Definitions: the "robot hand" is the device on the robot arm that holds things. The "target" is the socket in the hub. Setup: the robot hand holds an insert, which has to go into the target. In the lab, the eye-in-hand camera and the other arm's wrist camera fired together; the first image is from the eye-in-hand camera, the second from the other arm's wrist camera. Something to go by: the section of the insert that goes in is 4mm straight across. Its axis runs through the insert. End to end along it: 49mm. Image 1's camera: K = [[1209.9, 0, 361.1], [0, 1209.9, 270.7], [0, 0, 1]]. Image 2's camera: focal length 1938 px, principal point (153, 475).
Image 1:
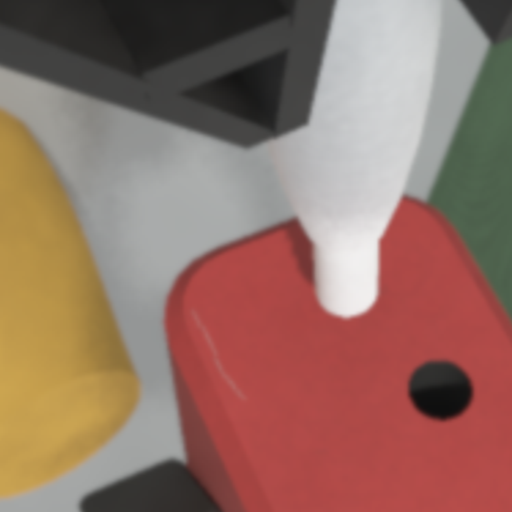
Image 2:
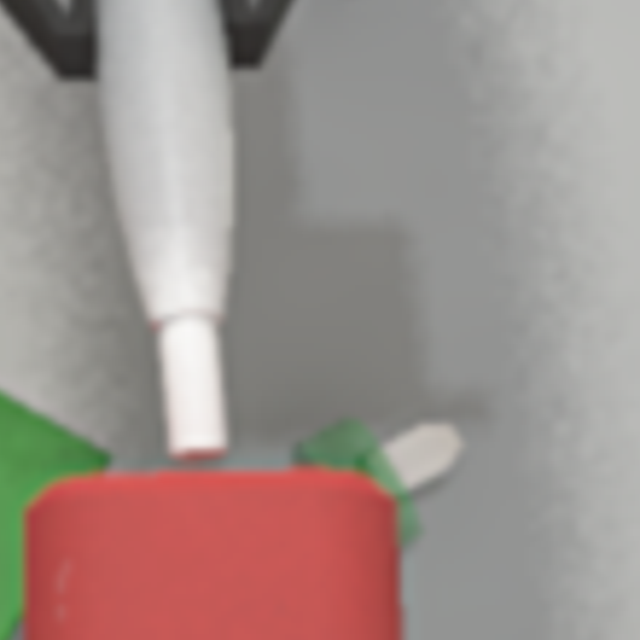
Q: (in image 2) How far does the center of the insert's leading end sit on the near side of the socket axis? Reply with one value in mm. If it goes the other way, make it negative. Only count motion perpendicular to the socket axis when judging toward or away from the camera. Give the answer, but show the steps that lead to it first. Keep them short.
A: Image 2: tip at (199, 454), socket at (265, 505)
Image 1: tip at (346, 290), socket at (440, 389)
Let g be the gap along the axis, d the offset away from image 2's camera, and s the offset to the right in image 2
s ≈ -4.3 mm
In image 2 it looks 3.7 mm out along the axis: 0.98 g - 0.19 d = 3.7
In image 1 it looks 4.3 mm out along the axis: 0.41 g + 0.67 d + 0.61 s = 4.3
Solving: g = 5.2 mm, d = 7.2 mm
=> -7.2

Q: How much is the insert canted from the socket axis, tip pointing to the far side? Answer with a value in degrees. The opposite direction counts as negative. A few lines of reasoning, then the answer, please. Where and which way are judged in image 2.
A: Tip at (199, 454)
30 mm back along its center line: (160, 56)
If it were straight, that would be at (187, 49)
The difference has a component of 4.6 px to the far side
At about 5.81 px/mm, that's 4.6 / 5.81 = 0.8 mm
Its tail end leans asin(0.8 / 30) = 2° that way, so its tip points to the near side
=> -2

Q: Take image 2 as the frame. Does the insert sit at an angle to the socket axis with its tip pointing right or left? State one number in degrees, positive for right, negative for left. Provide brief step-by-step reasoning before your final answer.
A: Tip at (199, 454)
30 mm back along its center line: (160, 56)
If it were straight, that would be at (187, 49)
The difference has a component of 27.7 px left
At about 13.8 px/mm, that's 27.7 / 13.8 = 2.0 mm
Its tail end leans asin(2.0 / 30) = 4° that way, so its tip points right
=> +4

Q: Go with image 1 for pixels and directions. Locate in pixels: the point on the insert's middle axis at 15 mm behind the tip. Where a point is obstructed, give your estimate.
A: (343, 165)

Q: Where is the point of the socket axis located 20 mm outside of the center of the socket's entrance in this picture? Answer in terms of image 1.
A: (488, 245)

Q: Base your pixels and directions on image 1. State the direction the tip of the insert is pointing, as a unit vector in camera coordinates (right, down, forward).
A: [0.00, 0.48, 0.88]

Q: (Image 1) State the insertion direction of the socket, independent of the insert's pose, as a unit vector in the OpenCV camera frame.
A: [-0.07, 0.48, 0.87]

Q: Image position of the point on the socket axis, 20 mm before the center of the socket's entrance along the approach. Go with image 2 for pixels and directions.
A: (255, 212)

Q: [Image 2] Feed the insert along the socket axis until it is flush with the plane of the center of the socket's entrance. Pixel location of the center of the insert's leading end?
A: (201, 527)

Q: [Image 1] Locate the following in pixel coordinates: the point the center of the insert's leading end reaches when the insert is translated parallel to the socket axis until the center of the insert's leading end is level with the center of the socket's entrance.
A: (342, 323)

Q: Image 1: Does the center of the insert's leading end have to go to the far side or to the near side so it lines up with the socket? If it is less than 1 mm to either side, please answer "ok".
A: Near side

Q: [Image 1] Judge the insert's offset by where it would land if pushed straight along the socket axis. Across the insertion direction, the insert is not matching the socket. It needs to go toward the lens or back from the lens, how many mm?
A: Toward the lens, 3.3 mm.
